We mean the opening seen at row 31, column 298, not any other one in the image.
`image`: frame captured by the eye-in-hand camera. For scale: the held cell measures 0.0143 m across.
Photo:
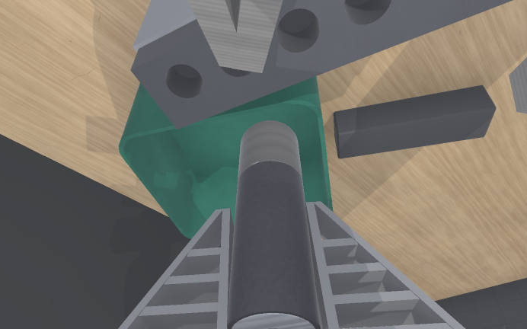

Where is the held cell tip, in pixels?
[269, 145]
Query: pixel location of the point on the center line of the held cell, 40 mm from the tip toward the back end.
[271, 279]
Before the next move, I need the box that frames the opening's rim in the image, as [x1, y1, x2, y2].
[276, 8, 319, 52]
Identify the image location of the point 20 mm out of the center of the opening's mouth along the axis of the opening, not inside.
[301, 62]
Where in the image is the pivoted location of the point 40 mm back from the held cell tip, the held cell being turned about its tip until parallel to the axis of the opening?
[270, 296]
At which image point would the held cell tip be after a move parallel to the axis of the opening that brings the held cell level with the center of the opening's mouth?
[267, 20]
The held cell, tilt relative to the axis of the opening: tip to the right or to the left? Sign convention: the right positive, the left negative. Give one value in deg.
-1
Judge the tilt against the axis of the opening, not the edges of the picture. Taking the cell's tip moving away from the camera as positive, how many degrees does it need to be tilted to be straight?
-9°
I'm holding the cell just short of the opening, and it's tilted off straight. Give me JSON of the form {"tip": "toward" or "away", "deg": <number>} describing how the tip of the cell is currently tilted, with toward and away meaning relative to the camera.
{"tip": "away", "deg": 9}
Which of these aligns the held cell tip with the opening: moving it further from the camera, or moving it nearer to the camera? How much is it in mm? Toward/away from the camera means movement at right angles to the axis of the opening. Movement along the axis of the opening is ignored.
Further, 5.3 mm
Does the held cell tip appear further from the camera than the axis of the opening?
No
